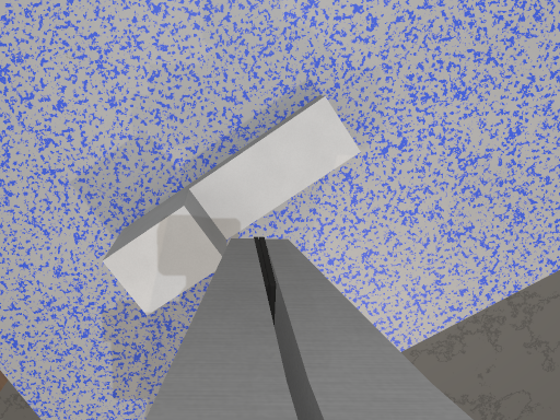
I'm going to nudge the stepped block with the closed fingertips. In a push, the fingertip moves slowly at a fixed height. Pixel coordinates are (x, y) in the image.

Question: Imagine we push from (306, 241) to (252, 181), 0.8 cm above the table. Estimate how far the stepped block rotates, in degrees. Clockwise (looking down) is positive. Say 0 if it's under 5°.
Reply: -23
